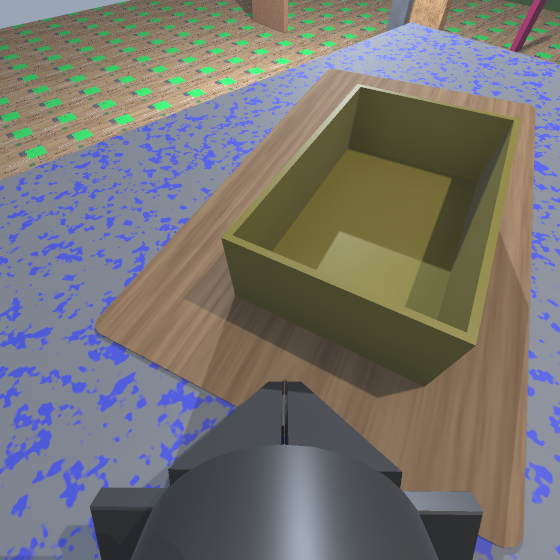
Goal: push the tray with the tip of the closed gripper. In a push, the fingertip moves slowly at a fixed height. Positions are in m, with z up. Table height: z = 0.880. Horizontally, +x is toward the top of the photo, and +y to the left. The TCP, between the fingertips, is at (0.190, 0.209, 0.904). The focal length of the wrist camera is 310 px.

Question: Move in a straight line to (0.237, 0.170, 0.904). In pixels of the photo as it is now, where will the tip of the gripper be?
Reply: (356, 300)

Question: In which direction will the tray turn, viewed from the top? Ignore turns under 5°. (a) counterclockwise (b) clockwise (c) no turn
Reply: c
